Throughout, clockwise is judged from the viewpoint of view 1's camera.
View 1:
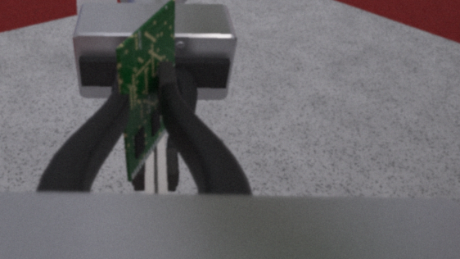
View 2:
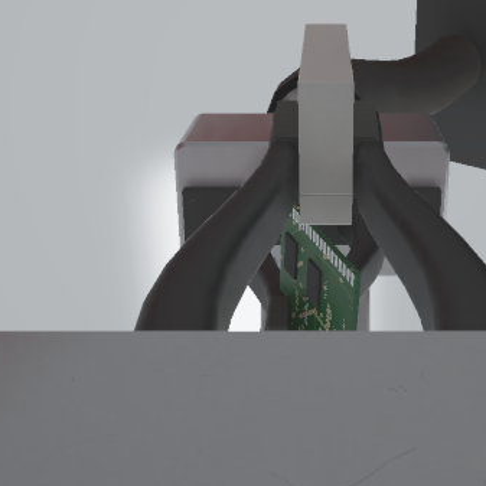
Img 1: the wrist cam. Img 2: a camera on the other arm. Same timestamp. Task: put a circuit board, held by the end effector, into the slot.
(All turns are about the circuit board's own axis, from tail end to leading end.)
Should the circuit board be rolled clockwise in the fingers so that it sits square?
No

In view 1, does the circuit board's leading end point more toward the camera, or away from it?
Away

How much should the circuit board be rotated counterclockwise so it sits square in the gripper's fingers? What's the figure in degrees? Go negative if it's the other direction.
29
